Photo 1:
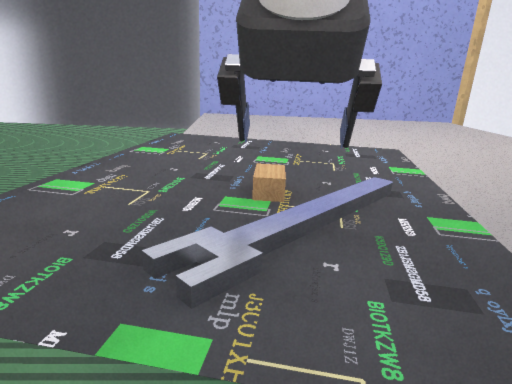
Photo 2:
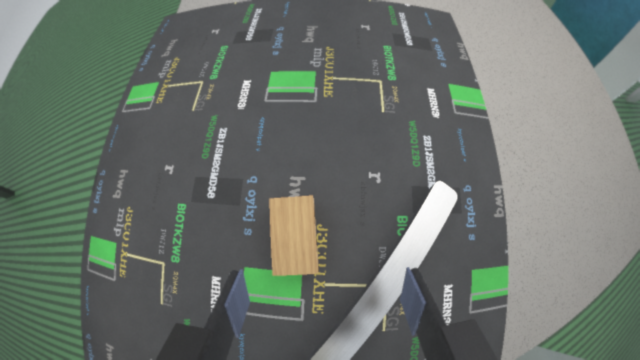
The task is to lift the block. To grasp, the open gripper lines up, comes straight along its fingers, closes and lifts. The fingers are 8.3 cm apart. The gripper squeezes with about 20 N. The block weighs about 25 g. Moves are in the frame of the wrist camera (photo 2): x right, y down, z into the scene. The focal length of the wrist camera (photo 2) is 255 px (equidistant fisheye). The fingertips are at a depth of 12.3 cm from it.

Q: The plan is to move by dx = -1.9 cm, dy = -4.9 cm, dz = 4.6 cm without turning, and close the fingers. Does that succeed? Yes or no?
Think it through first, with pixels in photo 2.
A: Open fingertips: (236, 190) and (357, 189)
Their height above the table: 3.7 cm
Way in: clear.
Between the pads: nothing. They close 0.8 cm short of it.
Answer: No

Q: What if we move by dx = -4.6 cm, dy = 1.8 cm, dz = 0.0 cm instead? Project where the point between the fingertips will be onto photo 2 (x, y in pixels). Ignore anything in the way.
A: (241, 313)

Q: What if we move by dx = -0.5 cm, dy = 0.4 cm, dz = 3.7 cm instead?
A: (316, 270)
